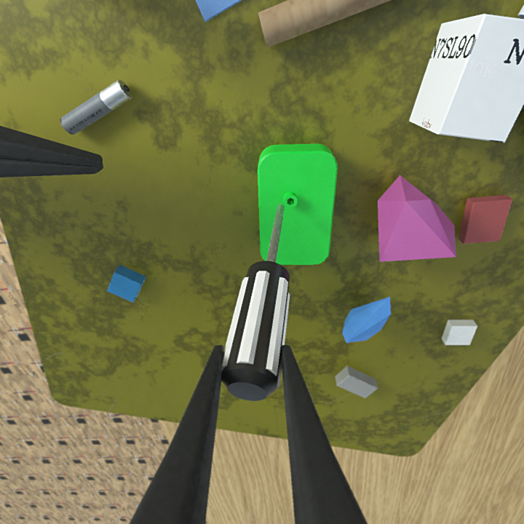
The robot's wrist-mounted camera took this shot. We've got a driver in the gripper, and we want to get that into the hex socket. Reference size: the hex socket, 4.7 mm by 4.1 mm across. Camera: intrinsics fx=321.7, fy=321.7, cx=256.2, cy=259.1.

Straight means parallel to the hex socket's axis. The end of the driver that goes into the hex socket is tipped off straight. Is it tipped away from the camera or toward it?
toward

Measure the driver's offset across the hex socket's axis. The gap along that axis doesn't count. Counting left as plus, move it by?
-5.4 mm

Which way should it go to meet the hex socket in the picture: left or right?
Right

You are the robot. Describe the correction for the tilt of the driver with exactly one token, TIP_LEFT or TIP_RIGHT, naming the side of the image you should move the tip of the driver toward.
TIP_LEFT

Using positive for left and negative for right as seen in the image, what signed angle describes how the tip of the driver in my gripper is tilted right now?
-7°
